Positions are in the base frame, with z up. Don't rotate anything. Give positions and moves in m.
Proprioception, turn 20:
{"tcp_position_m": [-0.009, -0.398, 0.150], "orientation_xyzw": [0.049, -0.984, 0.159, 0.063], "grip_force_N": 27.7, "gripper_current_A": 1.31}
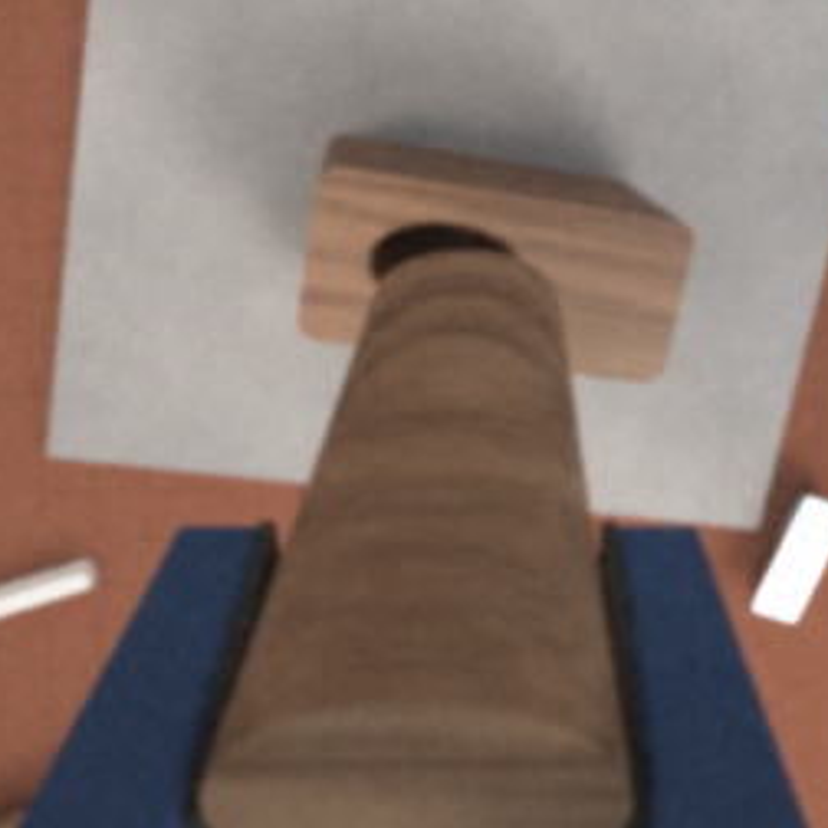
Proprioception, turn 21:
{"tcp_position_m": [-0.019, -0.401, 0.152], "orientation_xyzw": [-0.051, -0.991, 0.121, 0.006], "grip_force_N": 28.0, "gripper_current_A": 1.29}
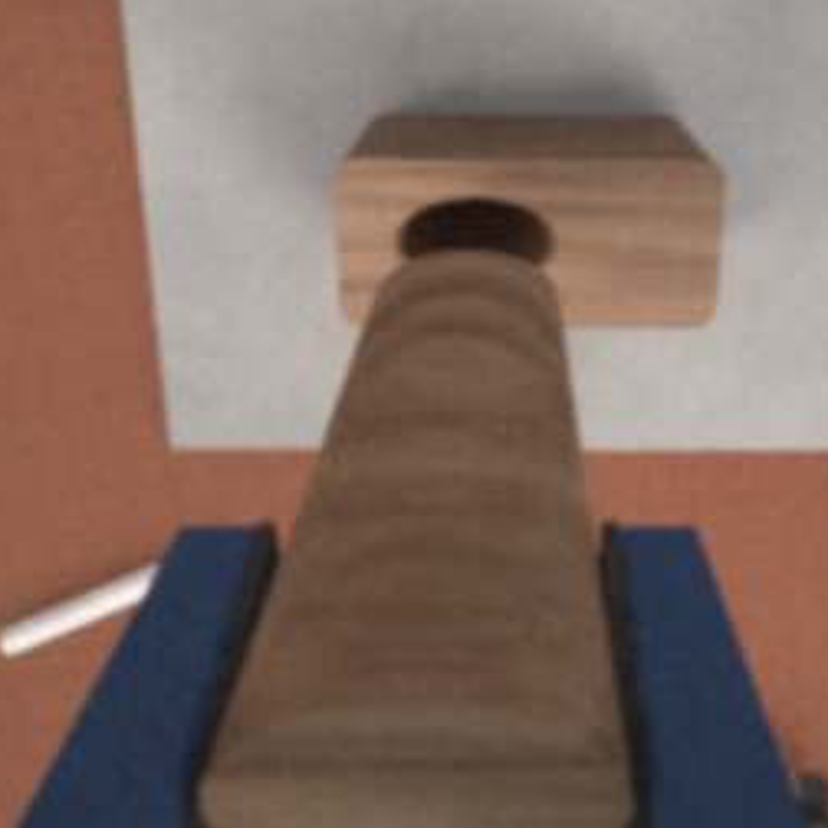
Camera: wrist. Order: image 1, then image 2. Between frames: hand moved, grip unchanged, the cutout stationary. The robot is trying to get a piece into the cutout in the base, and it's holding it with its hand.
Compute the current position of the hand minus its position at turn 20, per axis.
[-0.010, -0.003, 0.002]
